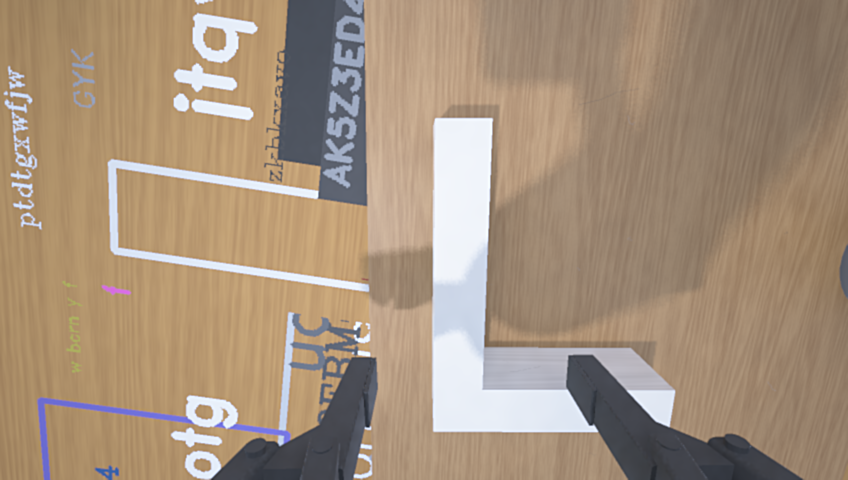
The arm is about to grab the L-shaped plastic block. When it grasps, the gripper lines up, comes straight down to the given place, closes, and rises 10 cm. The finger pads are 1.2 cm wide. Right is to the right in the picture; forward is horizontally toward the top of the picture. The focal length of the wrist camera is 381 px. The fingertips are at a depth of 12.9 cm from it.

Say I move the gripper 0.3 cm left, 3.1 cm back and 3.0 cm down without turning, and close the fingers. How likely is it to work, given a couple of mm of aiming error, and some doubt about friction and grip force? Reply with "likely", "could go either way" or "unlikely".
unlikely

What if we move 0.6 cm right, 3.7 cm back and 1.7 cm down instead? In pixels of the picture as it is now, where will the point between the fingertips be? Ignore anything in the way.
[479, 431]

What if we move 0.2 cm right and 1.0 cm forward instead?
[478, 345]

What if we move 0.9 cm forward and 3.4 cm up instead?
[488, 416]

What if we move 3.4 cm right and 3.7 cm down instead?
[540, 325]

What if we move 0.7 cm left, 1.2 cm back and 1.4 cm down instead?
[447, 380]

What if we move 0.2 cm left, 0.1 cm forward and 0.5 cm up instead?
[465, 377]
